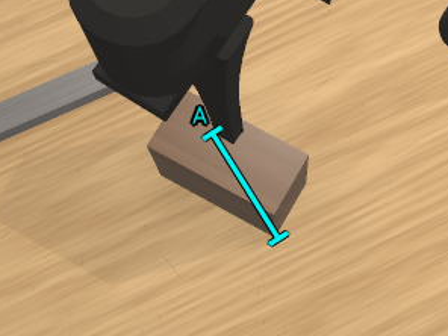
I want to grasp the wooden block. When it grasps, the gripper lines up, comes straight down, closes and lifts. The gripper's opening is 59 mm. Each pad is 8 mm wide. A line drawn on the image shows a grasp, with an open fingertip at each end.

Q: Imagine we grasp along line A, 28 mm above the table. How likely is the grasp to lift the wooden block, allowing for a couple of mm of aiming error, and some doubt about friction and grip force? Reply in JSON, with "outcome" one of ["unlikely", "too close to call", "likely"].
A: {"outcome": "unlikely"}
